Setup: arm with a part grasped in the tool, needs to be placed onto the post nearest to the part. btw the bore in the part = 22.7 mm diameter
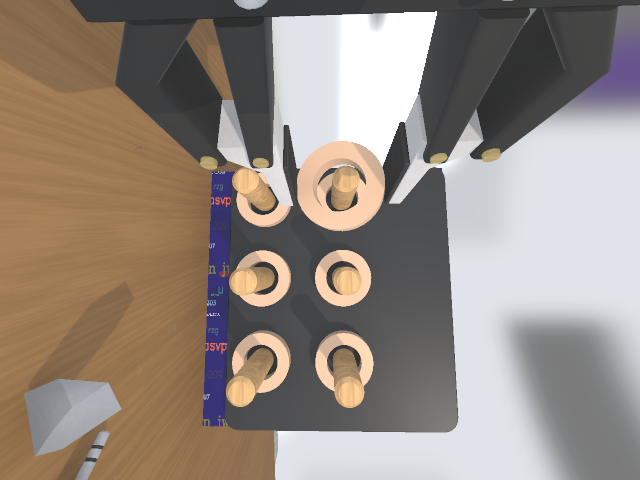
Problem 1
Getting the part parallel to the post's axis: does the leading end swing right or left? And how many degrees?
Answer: Left, 11°
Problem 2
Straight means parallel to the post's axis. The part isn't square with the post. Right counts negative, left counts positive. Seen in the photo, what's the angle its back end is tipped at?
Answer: 11°
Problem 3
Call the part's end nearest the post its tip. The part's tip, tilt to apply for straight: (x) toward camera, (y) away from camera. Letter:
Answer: x
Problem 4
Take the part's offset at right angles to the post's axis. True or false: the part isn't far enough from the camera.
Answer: True
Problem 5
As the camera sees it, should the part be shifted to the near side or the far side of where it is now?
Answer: the far side
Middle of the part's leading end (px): (341, 189)
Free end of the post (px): (346, 177)
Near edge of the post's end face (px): (344, 187)
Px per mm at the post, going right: 1.9
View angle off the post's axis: 20°
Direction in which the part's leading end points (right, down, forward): [0.23, 0.07, 0.97]
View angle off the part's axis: 17°
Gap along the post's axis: 21.9 mm
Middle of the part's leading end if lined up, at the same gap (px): (349, 161)
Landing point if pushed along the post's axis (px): (339, 201)
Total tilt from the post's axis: 12°
